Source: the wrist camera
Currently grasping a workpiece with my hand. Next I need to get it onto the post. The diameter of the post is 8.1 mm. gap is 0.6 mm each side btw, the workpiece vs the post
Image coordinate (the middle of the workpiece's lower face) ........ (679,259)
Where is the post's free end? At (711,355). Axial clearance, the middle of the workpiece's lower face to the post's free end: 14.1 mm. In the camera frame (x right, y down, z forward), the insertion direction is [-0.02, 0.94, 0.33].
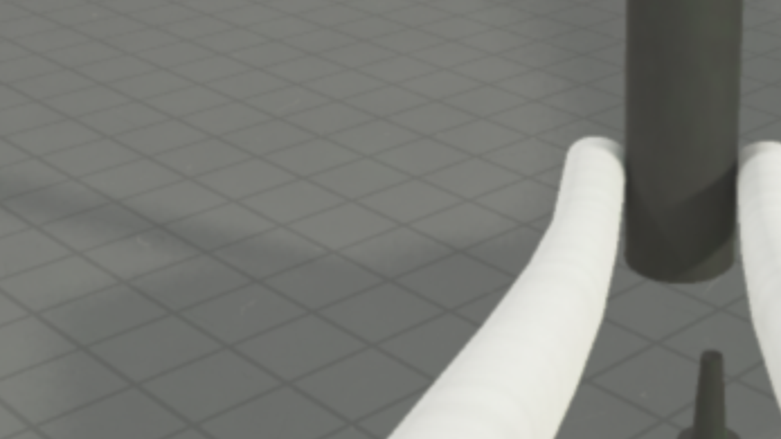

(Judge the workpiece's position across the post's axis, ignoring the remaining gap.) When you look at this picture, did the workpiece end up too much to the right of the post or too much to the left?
left

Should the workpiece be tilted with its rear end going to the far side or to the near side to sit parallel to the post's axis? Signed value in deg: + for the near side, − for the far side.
-1

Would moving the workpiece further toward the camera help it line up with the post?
No

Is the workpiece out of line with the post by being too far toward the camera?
Yes
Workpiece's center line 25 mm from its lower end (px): (683,28)
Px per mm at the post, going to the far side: 4.6
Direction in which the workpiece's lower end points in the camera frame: [-0.01, 0.94, 0.34]
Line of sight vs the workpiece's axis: 63 deg
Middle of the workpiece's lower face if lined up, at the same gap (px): (715,238)
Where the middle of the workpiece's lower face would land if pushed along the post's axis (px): (676,379)
